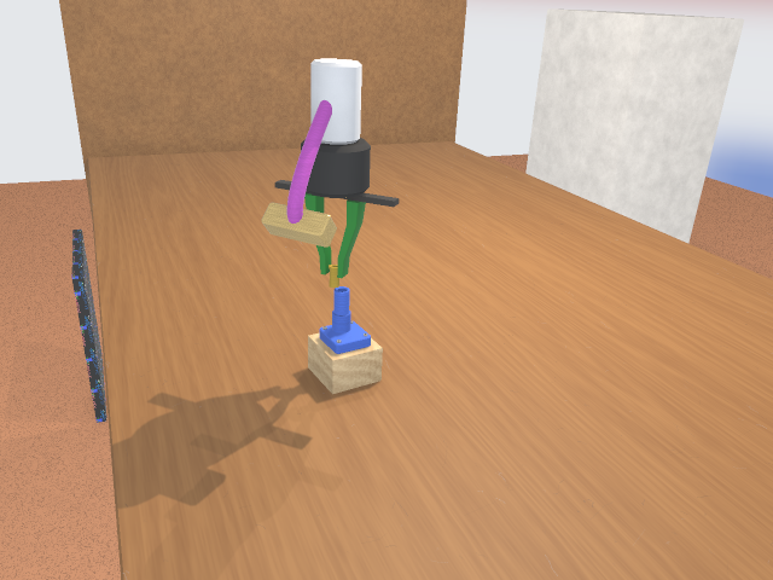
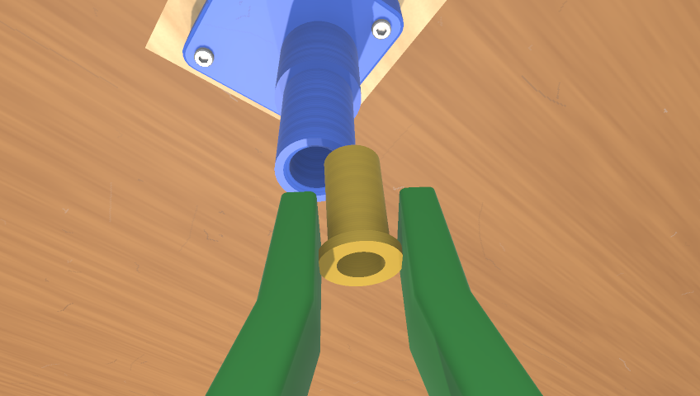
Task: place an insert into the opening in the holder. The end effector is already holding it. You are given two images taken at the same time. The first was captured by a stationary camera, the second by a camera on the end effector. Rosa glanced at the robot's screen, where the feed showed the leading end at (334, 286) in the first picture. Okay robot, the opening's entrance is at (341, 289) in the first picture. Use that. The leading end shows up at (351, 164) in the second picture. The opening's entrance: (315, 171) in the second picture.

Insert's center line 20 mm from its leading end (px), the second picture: (360, 255)

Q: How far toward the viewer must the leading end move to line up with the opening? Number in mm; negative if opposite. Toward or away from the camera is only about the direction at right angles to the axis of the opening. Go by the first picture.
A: -0.8

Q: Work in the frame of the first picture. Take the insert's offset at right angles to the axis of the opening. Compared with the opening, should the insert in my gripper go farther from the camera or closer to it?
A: It should go farther from the camera.
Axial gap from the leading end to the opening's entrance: 3.7 mm

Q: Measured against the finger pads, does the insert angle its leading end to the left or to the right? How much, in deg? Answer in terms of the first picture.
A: Right, 2 deg
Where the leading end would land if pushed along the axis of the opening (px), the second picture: (351, 152)

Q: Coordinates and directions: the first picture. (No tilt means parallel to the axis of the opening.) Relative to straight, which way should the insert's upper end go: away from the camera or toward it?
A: Its upper end should go toward the camera.

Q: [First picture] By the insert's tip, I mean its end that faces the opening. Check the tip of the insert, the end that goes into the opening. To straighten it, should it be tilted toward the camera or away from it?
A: Away from it
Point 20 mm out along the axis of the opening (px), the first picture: (342, 272)

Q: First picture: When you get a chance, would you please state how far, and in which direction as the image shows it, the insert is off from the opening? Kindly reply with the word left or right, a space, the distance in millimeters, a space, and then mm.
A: left 8.3 mm

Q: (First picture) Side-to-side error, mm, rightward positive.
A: -8.3 mm
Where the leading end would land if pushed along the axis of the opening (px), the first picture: (334, 289)
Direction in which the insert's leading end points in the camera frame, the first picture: [-0.08, 0.96, 0.26]
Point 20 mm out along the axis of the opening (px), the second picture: (313, 246)

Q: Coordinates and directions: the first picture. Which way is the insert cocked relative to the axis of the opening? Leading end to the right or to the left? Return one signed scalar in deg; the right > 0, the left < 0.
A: -3

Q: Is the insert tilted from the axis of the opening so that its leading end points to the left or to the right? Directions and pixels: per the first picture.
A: Left

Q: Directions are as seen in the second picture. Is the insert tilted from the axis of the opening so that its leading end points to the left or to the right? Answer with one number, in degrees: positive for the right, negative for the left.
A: -2

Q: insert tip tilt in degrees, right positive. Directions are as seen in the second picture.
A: -2
